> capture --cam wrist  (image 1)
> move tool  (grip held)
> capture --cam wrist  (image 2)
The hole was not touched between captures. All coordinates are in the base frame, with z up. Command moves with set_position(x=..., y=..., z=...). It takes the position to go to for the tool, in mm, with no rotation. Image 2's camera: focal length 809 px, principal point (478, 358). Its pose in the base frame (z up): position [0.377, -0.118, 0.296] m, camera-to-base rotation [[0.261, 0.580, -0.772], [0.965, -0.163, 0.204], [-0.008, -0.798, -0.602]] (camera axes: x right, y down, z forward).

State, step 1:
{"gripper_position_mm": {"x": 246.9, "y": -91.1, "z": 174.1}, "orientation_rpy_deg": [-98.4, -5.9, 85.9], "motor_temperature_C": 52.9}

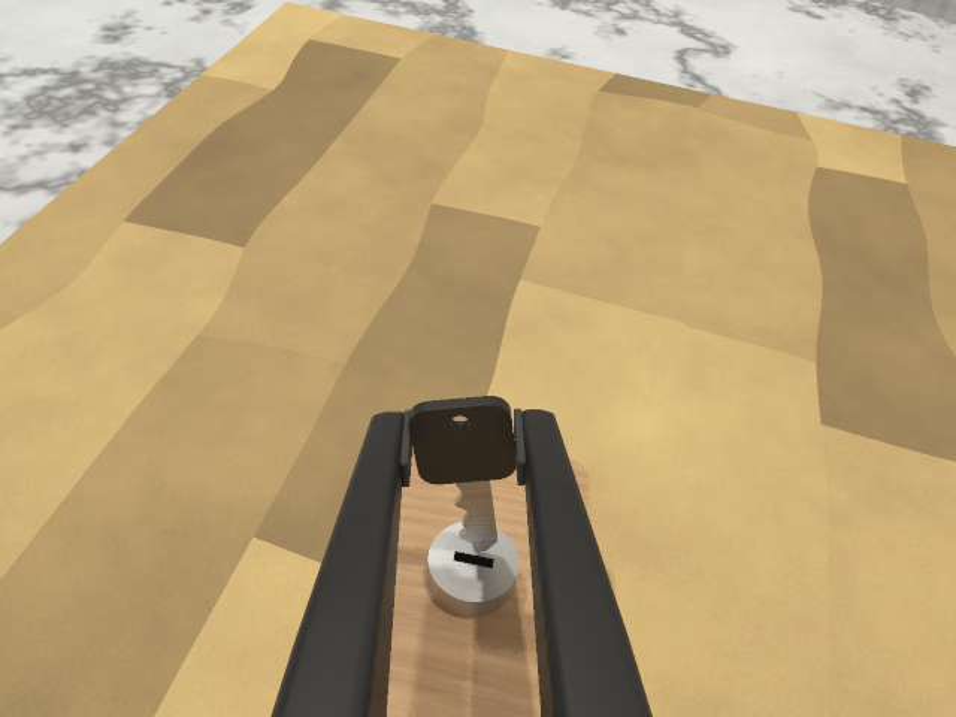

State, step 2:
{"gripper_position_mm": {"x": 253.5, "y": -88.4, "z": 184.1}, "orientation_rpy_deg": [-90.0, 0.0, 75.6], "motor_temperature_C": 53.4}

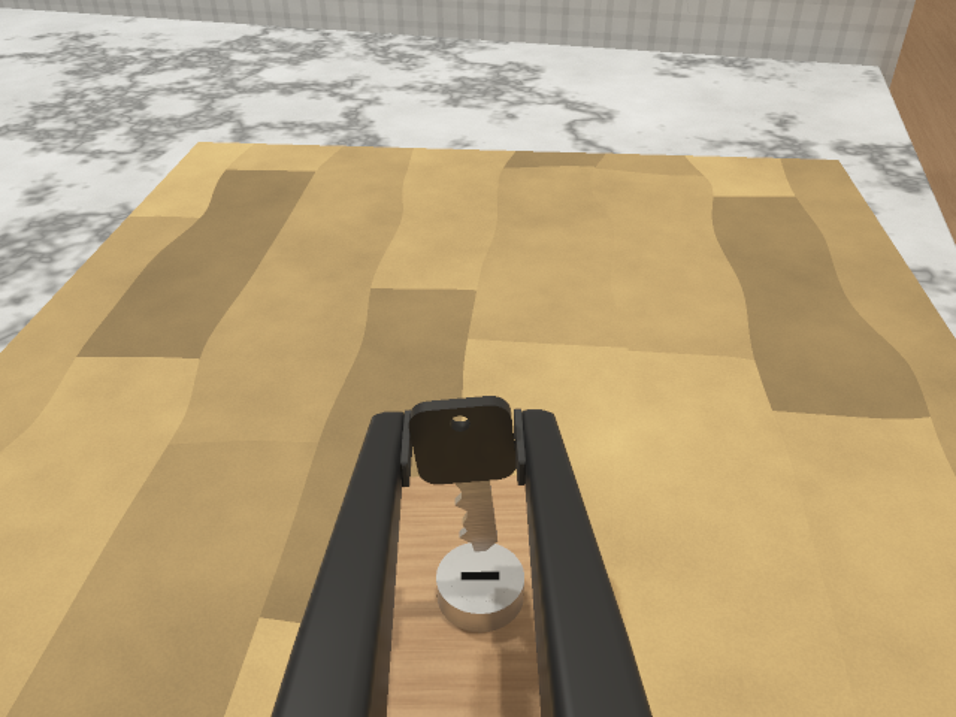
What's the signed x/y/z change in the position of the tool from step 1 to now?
{"x": 6.6, "y": 2.7, "z": 10.0}
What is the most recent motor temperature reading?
53.4 C
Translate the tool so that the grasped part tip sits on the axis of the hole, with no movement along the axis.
set_position(x=253.4, y=-88.4, z=184.1)
